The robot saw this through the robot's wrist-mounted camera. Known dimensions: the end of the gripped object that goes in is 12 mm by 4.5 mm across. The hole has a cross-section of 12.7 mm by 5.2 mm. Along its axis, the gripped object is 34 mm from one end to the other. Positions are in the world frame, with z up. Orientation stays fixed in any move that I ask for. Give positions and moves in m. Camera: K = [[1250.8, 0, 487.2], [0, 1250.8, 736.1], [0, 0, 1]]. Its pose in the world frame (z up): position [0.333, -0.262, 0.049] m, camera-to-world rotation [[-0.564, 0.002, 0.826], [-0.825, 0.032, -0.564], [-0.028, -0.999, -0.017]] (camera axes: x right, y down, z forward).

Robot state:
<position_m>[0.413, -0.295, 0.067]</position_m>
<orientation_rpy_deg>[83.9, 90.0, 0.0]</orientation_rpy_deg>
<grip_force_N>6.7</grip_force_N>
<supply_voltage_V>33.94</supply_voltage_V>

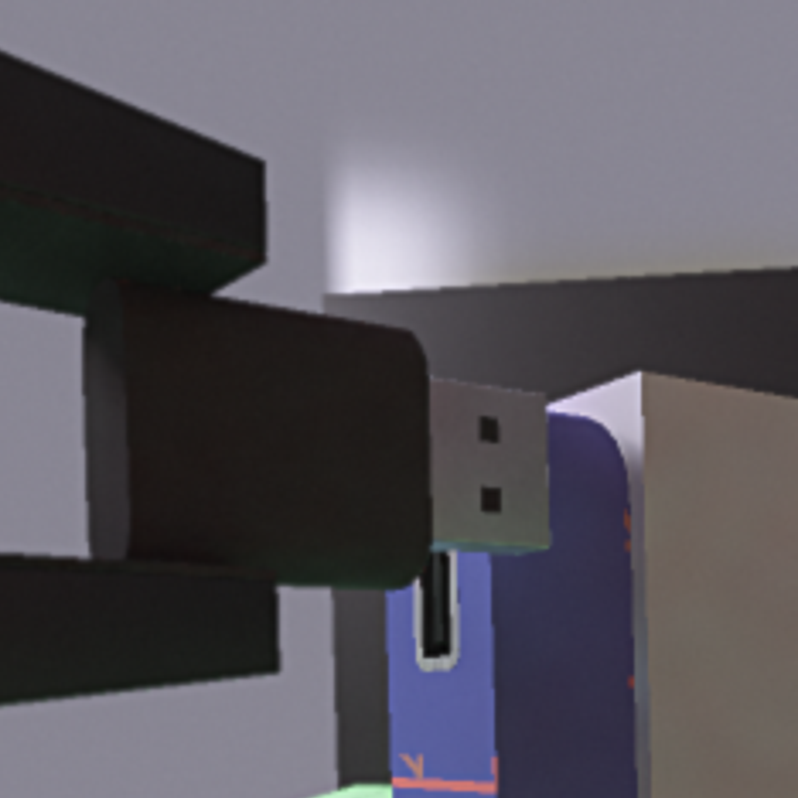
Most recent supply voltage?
33.94 V

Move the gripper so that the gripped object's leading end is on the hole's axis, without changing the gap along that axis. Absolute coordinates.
[0.431, -0.295, 0.060]
